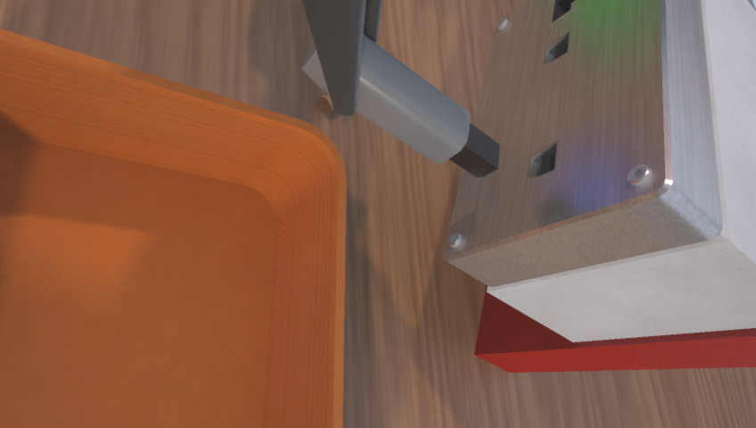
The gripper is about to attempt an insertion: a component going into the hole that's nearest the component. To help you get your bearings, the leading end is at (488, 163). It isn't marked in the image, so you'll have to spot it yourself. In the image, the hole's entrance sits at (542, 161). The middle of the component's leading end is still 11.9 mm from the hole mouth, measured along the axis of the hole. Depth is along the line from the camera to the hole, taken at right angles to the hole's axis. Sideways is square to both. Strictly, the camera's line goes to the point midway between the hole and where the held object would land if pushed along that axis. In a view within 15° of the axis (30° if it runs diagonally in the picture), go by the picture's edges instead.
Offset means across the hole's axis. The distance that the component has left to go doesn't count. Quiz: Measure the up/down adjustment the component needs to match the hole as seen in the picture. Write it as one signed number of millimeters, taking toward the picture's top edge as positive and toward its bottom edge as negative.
+8.3 mm
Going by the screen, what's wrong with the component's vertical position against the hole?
It's low
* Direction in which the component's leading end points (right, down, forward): [0.80, 0.45, 0.39]
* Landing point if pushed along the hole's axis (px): (520, 186)
